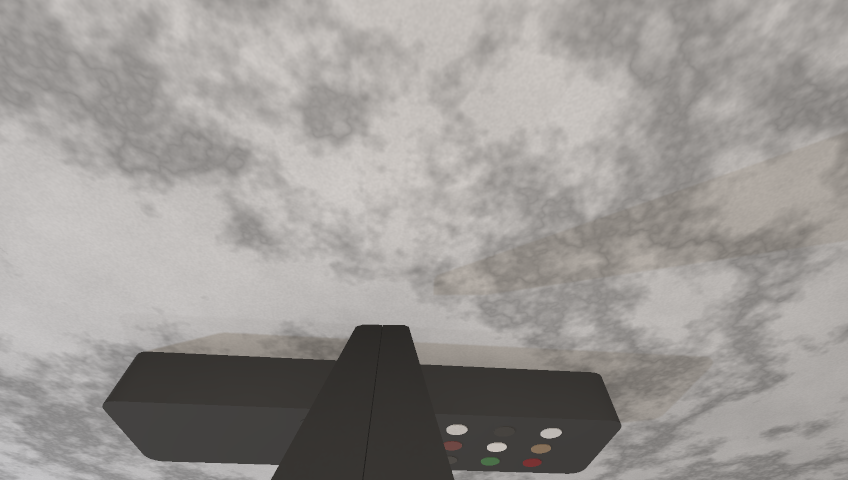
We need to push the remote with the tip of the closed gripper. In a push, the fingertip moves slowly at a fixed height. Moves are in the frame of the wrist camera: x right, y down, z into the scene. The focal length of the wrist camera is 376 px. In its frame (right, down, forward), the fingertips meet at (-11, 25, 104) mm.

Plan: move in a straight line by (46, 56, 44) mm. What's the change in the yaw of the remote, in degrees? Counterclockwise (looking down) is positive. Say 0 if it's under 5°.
-24

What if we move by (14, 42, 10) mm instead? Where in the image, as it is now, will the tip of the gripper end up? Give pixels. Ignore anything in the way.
(431, 462)

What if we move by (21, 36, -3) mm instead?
(461, 466)
